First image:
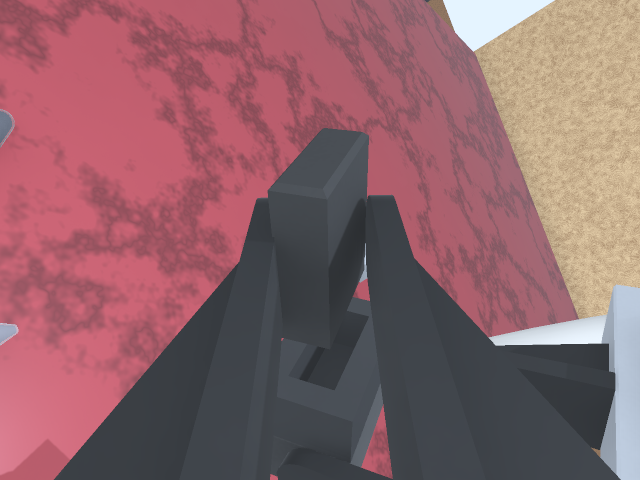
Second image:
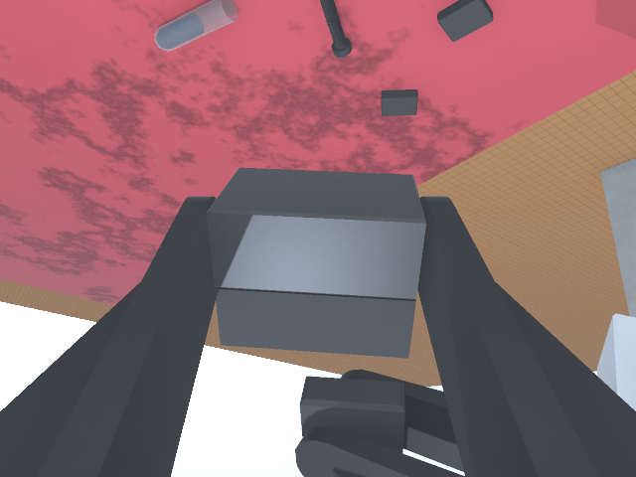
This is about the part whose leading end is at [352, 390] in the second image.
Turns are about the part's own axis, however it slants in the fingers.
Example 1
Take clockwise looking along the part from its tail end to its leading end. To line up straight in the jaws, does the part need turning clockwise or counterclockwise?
counterclockwise
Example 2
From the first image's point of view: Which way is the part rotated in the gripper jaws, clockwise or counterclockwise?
clockwise
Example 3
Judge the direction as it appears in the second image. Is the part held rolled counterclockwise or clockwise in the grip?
counterclockwise
